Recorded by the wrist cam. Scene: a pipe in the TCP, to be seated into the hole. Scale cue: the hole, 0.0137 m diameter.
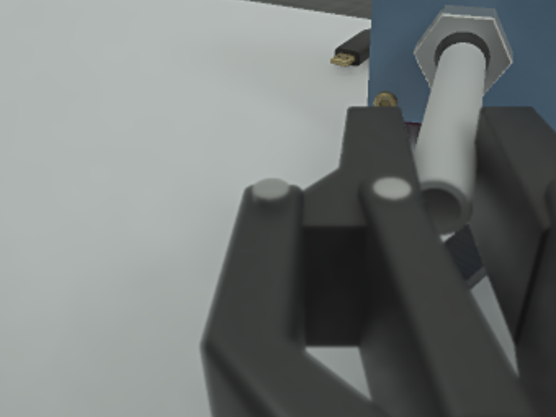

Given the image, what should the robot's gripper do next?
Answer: It's lined up and straight, so slide it straight in.
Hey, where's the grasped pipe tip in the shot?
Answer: [462, 64]
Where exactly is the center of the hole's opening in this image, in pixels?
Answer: [461, 58]
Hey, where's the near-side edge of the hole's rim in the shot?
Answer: [466, 31]
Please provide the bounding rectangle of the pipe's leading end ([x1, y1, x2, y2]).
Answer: [439, 42, 485, 85]
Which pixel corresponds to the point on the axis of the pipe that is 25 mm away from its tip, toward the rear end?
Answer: [454, 107]
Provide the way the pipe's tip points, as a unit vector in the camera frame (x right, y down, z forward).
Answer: [0.27, -0.53, 0.81]
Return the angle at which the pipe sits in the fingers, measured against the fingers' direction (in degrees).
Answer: 15
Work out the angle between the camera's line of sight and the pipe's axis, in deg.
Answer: 21
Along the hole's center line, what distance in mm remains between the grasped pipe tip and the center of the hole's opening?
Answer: 2.4 mm
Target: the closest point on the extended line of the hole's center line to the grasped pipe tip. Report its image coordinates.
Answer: [461, 61]
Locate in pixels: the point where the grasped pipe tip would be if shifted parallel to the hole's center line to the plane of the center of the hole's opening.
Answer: [462, 61]
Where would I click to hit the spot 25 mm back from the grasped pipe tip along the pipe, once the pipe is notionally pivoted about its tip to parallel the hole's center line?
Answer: [454, 107]
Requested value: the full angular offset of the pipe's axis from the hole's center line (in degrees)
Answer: 0
